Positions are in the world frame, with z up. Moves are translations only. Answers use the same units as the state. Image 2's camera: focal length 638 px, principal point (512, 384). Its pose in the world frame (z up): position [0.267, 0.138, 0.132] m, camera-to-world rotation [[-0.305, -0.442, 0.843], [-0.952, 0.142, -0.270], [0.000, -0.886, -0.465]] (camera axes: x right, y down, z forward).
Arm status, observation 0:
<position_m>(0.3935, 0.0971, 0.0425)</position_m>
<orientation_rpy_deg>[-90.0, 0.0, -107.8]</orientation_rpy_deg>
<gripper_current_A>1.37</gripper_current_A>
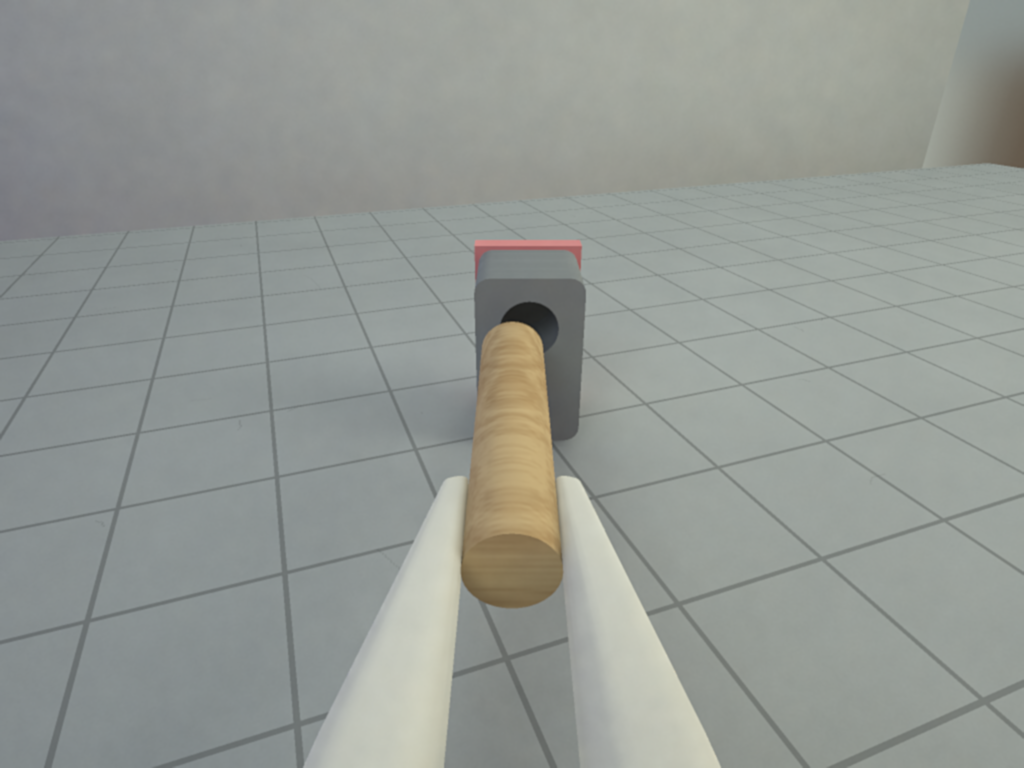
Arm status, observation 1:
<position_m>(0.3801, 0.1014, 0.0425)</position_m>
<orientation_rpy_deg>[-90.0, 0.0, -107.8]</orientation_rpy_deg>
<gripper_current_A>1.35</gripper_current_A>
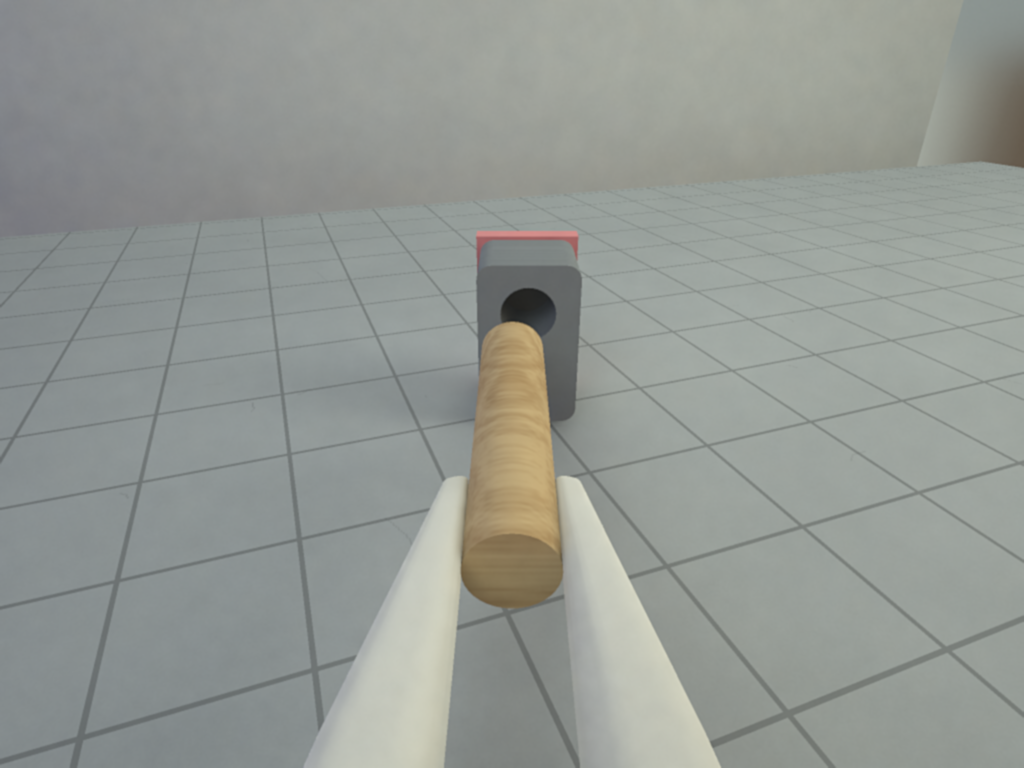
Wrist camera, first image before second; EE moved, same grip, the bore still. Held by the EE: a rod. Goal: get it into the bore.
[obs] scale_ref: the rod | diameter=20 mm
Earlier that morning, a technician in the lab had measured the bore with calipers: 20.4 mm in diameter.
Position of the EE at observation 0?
(0.3935, 0.0971, 0.0425)

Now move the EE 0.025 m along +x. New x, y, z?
(0.4051, 0.1014, 0.0425)
